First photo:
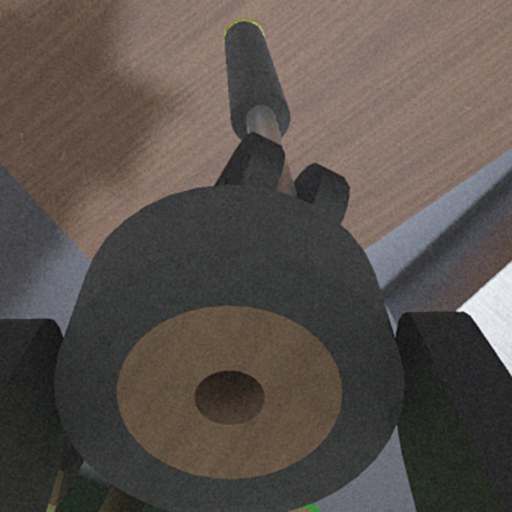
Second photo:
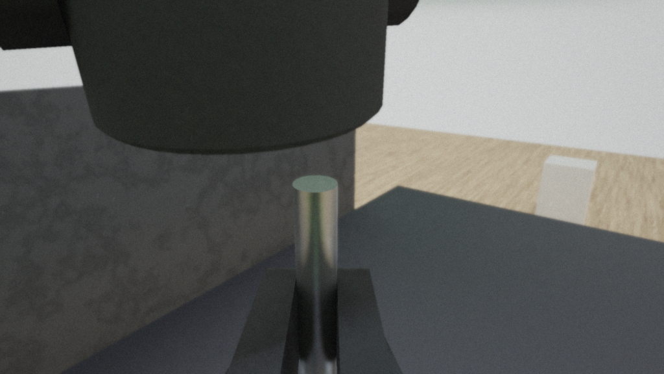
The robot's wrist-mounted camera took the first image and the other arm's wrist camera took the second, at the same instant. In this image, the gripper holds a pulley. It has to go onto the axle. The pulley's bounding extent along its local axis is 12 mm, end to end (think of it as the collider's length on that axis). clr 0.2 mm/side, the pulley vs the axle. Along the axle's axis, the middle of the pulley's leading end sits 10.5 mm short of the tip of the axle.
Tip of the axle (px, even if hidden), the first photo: (293, 275)
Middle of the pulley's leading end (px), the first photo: (231, 314)
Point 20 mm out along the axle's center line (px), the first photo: (316, 385)
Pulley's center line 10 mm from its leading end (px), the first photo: (230, 381)
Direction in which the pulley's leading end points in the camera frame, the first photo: [-0.01, -0.43, 0.90]
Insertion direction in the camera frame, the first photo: [-0.04, -0.37, 0.93]
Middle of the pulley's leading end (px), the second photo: (247, 106)
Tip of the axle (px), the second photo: (315, 183)
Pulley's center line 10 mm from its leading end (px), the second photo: (237, 11)
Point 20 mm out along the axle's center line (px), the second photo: (312, 16)
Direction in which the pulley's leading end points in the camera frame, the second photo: [0.00, 0.90, 0.44]
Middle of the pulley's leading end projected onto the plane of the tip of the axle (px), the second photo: (253, 189)
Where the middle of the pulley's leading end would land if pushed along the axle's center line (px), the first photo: (228, 264)
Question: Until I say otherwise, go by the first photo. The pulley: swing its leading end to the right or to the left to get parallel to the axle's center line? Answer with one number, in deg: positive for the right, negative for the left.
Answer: -3
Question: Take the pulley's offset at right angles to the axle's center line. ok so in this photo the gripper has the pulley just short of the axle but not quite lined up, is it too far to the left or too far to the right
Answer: too far to the left
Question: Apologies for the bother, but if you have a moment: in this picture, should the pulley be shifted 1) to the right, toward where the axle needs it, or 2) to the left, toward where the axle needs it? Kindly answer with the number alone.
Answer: 1
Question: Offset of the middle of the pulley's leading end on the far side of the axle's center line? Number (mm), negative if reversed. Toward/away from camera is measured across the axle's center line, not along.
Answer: -2.7
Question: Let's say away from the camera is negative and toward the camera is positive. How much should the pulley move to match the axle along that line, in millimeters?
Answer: -2.7 mm
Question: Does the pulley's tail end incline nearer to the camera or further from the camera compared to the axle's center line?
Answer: Further
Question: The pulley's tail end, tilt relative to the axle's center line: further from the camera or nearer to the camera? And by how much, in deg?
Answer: Further, 3 degrees
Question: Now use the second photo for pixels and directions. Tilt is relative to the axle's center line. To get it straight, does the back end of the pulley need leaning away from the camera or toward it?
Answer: Away from the camera
